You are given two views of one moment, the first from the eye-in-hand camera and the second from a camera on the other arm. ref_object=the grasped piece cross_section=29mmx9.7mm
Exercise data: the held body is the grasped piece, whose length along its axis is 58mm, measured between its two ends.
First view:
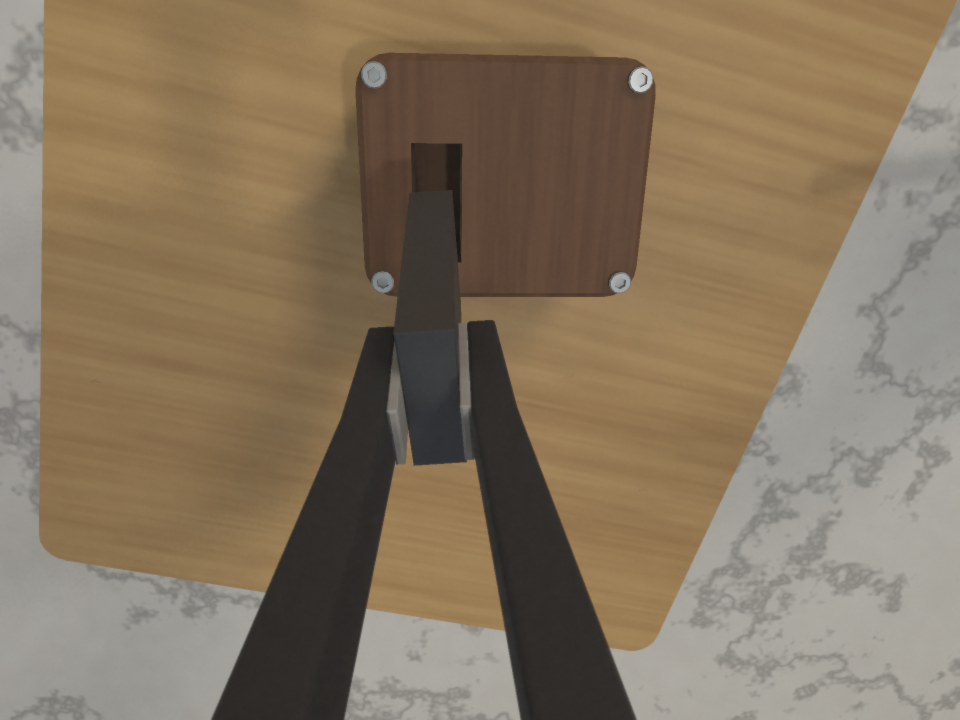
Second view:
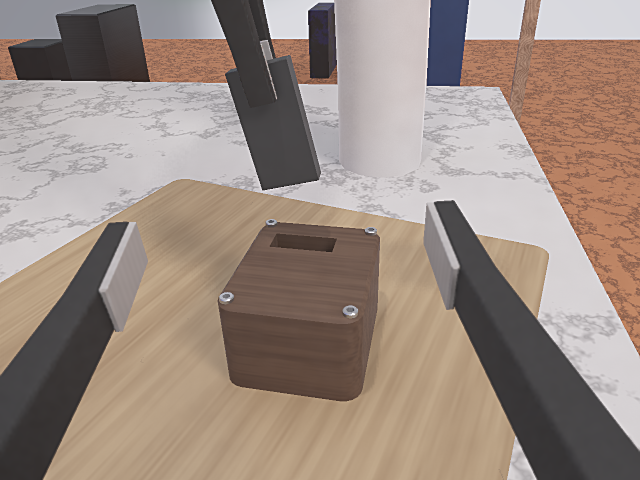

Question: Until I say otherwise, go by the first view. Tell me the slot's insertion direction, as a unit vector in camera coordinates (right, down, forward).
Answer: [-0.05, -0.39, 0.92]

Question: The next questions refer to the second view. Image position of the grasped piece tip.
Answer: [292, 181]

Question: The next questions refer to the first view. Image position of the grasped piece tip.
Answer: [436, 249]

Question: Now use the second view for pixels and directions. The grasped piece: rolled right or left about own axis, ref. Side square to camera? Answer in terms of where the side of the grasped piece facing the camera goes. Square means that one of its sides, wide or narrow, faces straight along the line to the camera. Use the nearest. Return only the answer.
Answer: left

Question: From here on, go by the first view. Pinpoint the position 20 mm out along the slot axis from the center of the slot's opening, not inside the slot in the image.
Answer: [436, 218]

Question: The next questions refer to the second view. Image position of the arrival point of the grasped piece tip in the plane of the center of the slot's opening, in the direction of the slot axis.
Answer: [295, 241]

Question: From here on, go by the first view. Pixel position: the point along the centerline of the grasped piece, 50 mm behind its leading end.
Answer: [433, 375]

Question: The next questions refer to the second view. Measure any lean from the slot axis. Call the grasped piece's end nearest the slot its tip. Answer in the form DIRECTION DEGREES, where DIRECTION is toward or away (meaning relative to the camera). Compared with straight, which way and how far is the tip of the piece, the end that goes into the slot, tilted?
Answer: toward 4

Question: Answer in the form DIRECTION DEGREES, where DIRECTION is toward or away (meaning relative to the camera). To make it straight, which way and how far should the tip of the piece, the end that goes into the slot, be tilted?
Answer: away 4

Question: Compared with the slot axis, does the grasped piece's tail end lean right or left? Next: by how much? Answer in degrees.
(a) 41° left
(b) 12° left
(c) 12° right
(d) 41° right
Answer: b

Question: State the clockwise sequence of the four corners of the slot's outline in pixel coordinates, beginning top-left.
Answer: [276, 233], [337, 238], [332, 252], [269, 246]

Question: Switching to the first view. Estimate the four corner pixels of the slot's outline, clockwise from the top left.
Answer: [410, 143], [462, 143], [461, 262], [413, 262]

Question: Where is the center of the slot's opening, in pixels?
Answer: [437, 205]

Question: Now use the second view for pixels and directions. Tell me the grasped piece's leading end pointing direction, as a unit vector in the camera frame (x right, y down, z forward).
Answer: [0.24, 0.86, 0.45]

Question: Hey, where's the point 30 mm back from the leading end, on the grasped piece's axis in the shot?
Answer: [275, 123]

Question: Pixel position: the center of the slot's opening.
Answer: [303, 242]

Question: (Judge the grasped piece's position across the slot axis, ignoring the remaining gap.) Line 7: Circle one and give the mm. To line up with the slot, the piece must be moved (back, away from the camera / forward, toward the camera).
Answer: Forward, toward the camera, 1.0 mm

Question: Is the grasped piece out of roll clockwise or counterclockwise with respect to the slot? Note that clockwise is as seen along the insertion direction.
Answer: counterclockwise

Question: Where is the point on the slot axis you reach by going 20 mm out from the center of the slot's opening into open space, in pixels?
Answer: [301, 208]

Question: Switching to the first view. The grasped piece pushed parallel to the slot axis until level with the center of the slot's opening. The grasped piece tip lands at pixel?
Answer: [437, 220]
